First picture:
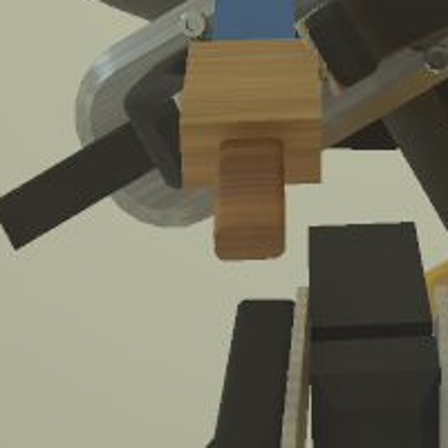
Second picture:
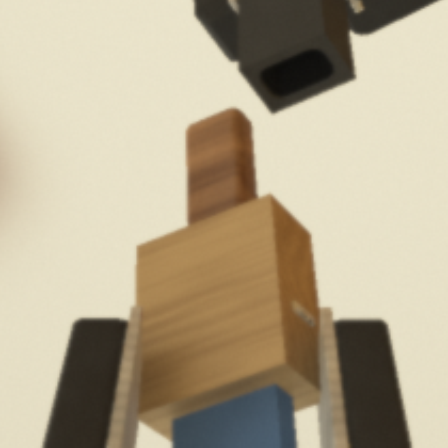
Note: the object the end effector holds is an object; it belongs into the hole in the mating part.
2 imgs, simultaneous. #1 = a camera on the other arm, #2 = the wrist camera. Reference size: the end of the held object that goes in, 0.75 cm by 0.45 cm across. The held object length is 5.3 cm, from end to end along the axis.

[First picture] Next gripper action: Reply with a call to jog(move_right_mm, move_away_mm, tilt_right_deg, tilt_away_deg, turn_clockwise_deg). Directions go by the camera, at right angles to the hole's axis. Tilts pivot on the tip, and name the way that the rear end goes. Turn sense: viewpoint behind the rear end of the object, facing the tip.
jog(11.5, 2.0, 1, 8, 0)
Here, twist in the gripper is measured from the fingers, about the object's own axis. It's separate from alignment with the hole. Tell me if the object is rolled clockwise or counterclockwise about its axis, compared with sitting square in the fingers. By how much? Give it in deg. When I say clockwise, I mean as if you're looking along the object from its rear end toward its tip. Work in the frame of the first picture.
31° counterclockwise
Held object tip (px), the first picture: (249, 243)
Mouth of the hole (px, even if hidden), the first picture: (361, 258)
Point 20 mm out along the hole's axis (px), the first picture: (352, 160)
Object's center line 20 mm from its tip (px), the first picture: (252, 128)
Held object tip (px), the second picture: (218, 125)
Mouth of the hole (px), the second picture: (297, 74)
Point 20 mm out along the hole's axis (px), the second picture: (307, 214)
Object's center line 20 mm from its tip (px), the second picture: (226, 283)
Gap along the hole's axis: 0.5 mm
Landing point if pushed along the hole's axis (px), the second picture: (218, 122)
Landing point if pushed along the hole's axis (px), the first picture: (249, 246)
